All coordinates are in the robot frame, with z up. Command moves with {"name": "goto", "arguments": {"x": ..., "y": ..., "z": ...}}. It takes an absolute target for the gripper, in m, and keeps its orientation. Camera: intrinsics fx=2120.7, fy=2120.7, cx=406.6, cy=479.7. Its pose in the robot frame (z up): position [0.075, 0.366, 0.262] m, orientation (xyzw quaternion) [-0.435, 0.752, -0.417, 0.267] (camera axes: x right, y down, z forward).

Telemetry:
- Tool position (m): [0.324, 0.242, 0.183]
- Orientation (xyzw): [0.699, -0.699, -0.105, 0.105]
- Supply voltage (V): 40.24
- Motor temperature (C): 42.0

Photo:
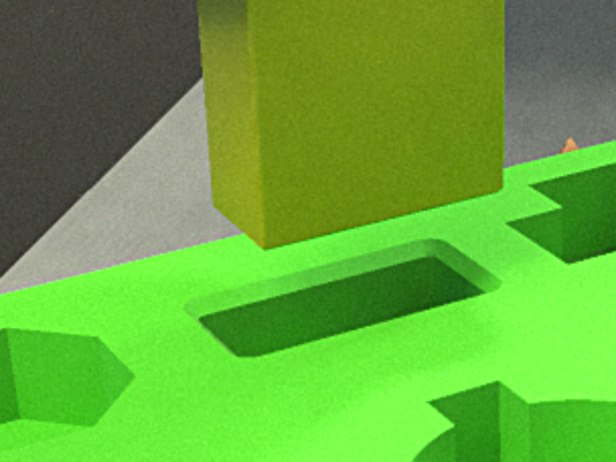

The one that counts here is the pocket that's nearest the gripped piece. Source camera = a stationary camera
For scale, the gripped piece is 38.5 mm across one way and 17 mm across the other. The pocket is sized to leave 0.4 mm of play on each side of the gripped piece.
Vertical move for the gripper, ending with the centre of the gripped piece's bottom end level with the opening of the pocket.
{"name": "goto", "arguments": {"x": 0.324, "y": 0.242, "z": 0.169}}

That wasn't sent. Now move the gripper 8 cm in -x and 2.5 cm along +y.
{"name": "goto", "arguments": {"x": 0.244, "y": 0.267, "z": 0.183}}
